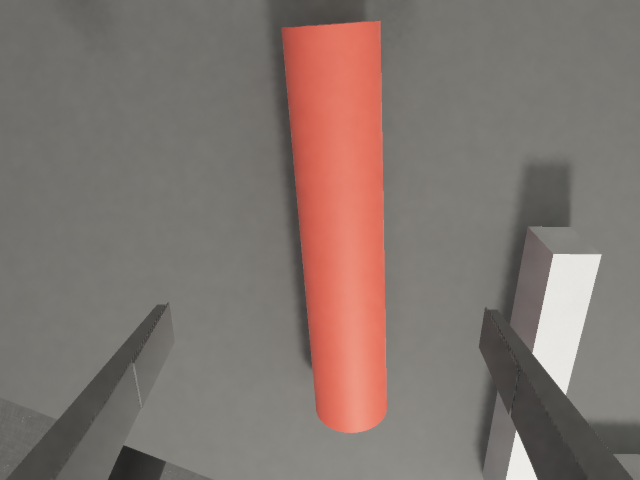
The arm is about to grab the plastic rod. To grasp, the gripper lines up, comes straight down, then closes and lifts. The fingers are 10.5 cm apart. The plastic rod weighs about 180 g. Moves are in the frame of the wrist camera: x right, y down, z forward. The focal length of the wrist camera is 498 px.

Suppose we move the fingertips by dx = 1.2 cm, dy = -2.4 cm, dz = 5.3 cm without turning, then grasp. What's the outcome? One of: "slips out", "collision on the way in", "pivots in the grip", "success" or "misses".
success

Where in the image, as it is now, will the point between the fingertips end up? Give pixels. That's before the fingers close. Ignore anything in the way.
(351, 251)

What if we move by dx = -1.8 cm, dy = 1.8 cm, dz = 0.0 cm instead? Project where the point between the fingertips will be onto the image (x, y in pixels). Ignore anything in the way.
(272, 379)

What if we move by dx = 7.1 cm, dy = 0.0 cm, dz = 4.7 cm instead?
(487, 306)

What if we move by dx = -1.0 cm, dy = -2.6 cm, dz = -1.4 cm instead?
(295, 248)

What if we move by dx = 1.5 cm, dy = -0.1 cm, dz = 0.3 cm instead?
(367, 320)

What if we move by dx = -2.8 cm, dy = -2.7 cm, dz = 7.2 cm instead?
(265, 243)

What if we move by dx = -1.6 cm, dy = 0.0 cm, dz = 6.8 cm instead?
(290, 300)
